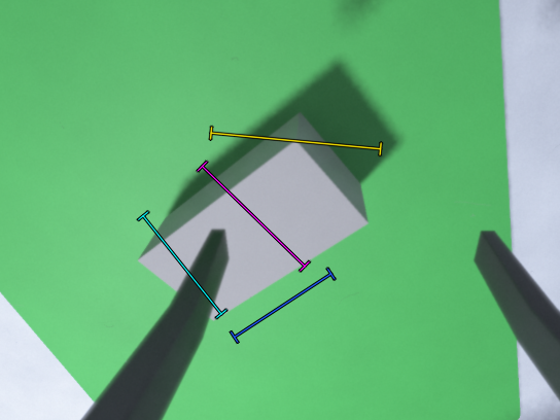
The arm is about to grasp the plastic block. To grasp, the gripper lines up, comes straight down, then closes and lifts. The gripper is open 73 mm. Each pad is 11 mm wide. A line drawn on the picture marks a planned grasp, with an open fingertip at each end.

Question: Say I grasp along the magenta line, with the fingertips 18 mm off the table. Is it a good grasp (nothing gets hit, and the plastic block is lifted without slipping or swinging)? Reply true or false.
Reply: true
